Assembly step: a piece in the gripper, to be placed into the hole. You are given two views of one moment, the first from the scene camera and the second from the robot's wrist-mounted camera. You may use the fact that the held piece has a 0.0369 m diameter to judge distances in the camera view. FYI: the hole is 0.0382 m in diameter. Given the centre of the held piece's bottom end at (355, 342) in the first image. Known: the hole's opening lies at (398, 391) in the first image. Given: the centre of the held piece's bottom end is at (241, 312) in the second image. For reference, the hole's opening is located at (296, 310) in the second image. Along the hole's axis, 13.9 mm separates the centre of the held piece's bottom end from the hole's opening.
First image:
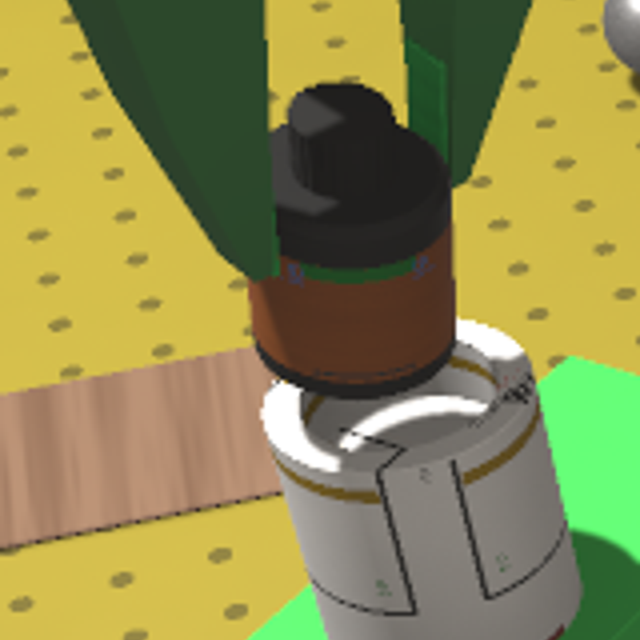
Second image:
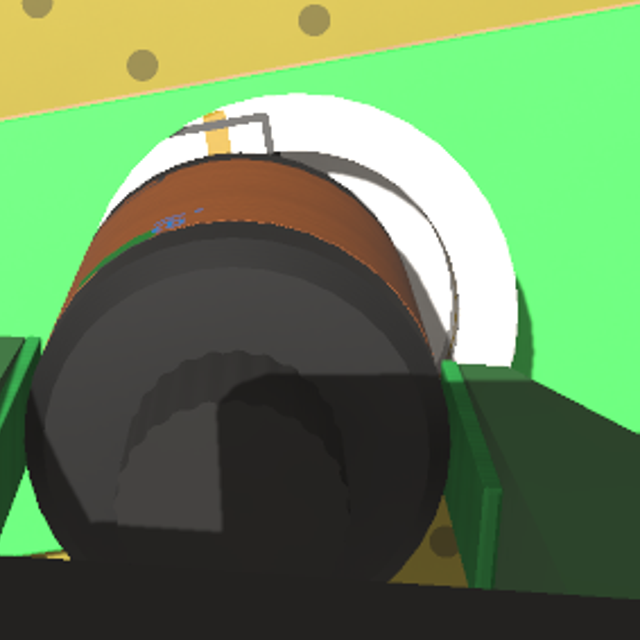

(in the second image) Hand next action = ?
Tilt the piece's tail end 3 deg to the left and 11 deg toward the top of the picture, pivoting on its leading end. Shift the piece 5.6 mm to the right and 1.2 mm toward the bottom of the picture. Then slide it straight in.
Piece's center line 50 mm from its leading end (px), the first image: (341, 123)
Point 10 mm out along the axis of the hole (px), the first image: (387, 348)
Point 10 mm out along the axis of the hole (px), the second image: (293, 319)
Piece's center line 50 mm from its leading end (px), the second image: (232, 500)
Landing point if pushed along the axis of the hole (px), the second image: (249, 300)
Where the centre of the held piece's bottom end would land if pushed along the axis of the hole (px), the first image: (372, 403)
